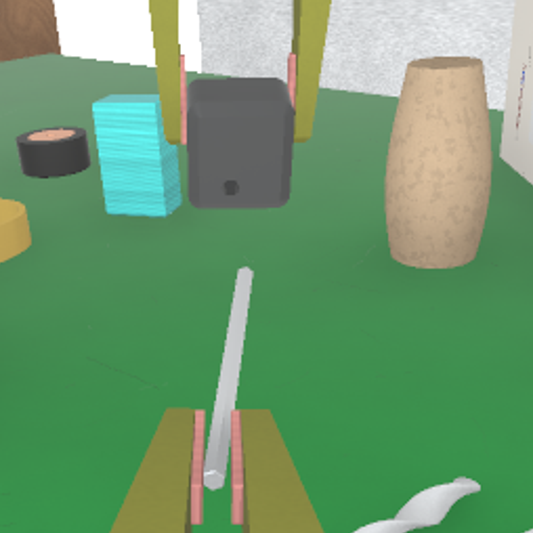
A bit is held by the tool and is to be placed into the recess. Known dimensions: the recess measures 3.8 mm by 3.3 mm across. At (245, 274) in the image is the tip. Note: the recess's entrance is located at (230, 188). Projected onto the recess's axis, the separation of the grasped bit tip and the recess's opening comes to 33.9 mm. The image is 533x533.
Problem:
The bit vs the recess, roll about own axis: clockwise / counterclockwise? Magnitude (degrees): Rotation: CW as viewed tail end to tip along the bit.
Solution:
Can't tell exactly from this view: somewhere between 1° clockwise and 35° counterclockwise. I'd look again from closer, or from another side.
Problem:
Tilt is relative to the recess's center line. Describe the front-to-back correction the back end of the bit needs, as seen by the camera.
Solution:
Leaning away from the camera
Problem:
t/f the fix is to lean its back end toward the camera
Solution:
false
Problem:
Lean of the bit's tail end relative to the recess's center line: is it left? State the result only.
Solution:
yes
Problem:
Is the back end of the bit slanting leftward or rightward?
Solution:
It slants leftward.
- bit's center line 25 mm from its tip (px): (234, 342)
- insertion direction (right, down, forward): [-0.03, -0.62, 0.78]
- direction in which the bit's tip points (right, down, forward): [0.10, -0.52, 0.85]
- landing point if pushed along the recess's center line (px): (235, 190)
